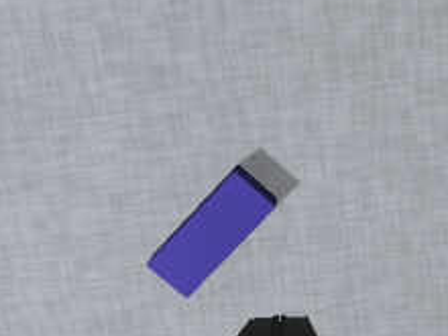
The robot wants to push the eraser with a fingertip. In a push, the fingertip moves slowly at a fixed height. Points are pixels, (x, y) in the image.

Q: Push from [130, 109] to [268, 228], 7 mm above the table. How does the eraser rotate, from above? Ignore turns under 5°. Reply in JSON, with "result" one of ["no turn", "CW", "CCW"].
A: {"result": "CW"}
